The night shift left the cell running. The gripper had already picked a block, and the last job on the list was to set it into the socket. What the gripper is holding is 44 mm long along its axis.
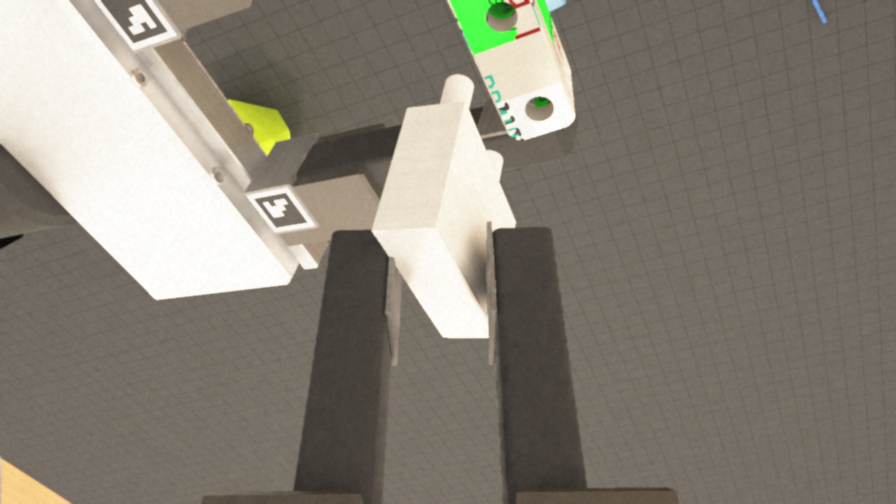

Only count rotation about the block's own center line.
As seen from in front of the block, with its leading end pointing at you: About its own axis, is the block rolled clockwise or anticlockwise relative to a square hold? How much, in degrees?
Clockwise, 18 deg

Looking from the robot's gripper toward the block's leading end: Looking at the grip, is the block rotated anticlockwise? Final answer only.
Yes
